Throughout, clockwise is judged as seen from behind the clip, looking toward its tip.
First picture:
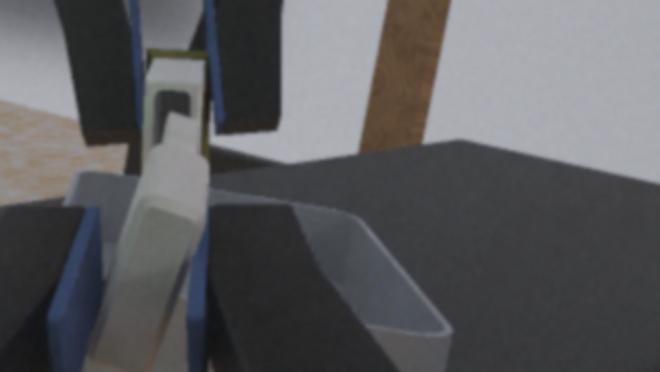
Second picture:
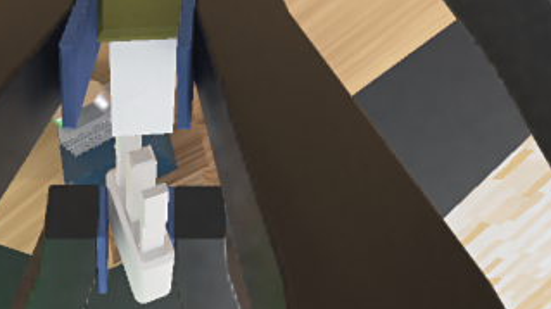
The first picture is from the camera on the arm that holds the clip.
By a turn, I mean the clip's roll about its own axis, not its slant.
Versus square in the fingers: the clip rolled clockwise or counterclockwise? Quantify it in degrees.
clockwise, 20.5 degrees
